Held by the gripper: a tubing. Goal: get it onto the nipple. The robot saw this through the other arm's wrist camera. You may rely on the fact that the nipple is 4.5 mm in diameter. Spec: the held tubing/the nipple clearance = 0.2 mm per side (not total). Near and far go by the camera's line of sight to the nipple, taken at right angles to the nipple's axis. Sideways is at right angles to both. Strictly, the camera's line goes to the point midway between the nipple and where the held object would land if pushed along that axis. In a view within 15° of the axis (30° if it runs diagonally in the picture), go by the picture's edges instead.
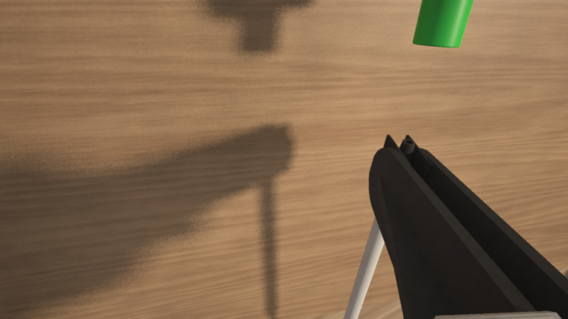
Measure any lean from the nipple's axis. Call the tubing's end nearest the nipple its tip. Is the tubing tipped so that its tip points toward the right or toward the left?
Its tip points toward the right.

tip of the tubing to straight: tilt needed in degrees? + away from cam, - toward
+6°

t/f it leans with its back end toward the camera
false

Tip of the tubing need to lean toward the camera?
No

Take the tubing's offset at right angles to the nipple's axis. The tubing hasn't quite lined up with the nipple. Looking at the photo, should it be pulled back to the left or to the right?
It should be pulled back to the right.

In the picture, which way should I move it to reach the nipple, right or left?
right

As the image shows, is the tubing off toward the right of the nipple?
No
